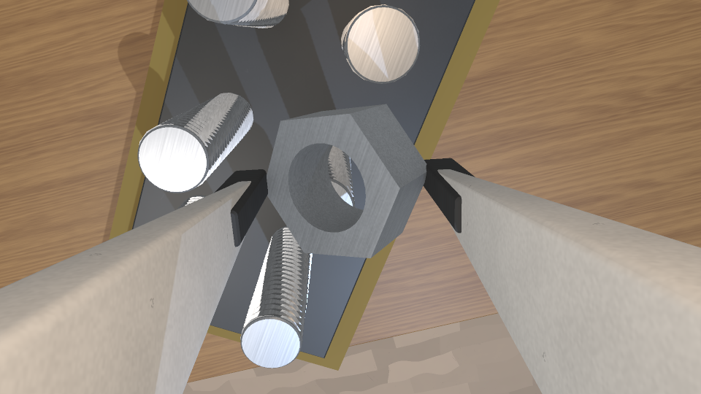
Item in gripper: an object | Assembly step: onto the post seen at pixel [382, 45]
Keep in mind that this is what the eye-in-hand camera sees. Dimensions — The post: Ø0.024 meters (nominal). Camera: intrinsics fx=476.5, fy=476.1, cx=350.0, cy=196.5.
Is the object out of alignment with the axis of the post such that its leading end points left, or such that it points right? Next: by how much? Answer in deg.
right, 32°

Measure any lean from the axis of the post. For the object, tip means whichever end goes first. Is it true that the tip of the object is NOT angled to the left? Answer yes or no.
yes

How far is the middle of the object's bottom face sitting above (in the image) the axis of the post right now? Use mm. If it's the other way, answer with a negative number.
-36.1
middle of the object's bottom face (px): (362, 171)
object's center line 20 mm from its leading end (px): (326, 188)
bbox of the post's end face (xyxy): [347, 7, 418, 81]
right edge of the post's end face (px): (418, 45)
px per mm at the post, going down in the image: 3.4
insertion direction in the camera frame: [-0.03, -0.32, 0.95]

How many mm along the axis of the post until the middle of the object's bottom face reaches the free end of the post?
Unclear from nearly end-on: roughly 0 to 16 mm. A side view would help.
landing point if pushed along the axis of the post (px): (360, 160)
